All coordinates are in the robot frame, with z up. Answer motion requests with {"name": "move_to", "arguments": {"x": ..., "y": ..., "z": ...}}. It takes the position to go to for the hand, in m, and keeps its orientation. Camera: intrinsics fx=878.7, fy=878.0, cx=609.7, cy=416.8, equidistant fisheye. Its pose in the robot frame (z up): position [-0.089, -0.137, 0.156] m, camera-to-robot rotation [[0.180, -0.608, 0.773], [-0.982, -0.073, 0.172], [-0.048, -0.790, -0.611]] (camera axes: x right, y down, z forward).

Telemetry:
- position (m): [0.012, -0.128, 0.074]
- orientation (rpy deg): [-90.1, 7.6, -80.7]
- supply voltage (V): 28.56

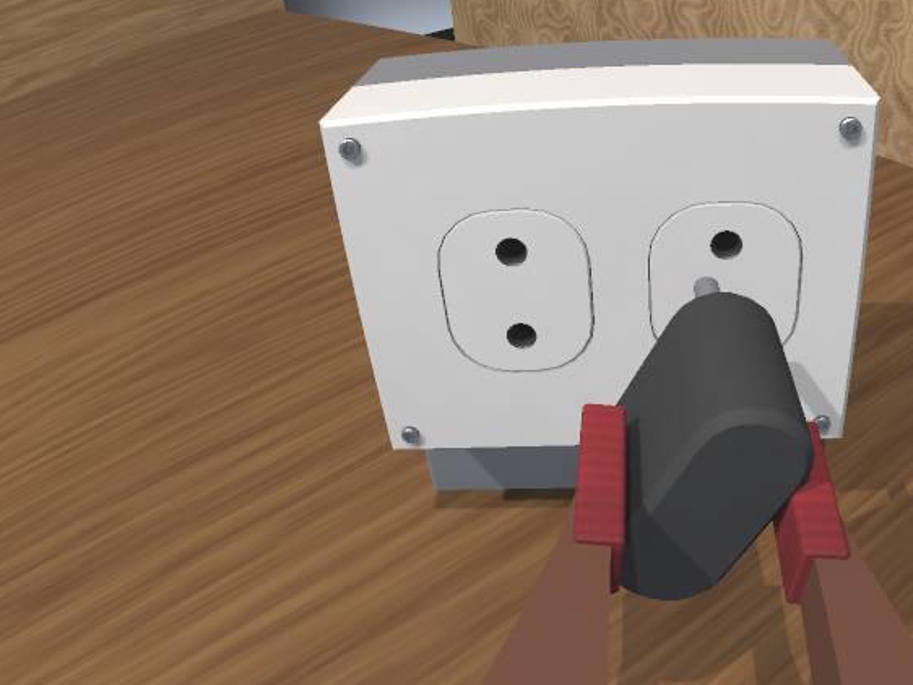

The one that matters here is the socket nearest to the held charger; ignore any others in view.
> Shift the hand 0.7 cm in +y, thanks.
{"name": "move_to", "arguments": {"x": 0.012, "y": -0.121, "z": 0.074}}
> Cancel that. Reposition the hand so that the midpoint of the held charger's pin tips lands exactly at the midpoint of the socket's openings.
{"name": "move_to", "arguments": {"x": 0.030, "y": -0.135, "z": 0.072}}
